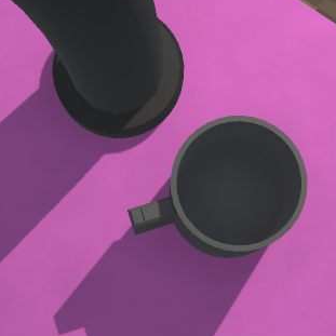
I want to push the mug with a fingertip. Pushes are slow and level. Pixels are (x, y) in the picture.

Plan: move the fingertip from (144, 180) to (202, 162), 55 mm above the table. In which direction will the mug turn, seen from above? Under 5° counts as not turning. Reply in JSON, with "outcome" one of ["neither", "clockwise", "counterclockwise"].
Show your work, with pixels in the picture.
In the picture, it goes mostly right.
The center of mass is at (223, 195).
The push's line passes above the center of mass.
Pushing right, above the center of mass, turns it clockwise.
Answer: {"outcome": "clockwise"}
